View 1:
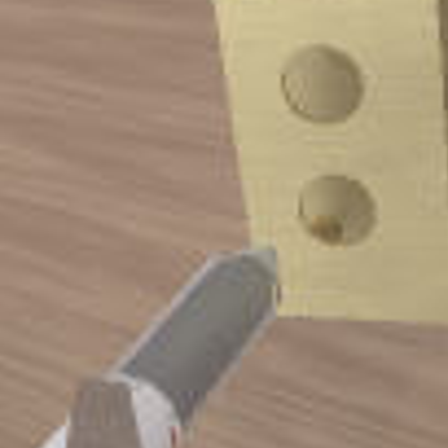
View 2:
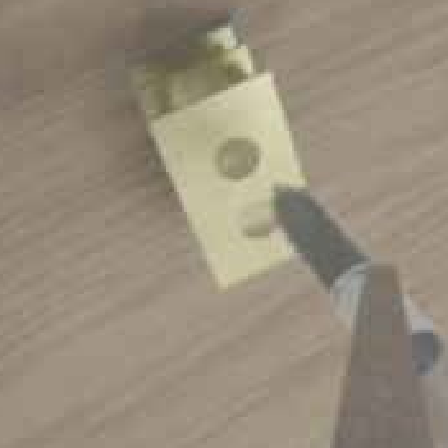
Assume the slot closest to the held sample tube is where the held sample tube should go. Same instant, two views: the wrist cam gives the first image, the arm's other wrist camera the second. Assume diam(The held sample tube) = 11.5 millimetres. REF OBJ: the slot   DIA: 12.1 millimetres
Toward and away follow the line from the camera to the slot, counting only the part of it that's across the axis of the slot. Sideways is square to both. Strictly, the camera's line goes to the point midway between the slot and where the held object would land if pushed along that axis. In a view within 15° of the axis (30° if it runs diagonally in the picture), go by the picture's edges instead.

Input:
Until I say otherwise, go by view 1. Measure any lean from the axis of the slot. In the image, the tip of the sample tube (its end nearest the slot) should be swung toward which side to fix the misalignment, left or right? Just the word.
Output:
left
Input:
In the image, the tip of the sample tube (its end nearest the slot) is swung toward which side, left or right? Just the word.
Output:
right
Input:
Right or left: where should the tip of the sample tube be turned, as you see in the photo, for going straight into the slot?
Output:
left
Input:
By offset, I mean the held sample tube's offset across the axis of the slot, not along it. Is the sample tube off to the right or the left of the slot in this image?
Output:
The left
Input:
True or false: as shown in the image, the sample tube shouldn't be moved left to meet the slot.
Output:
True
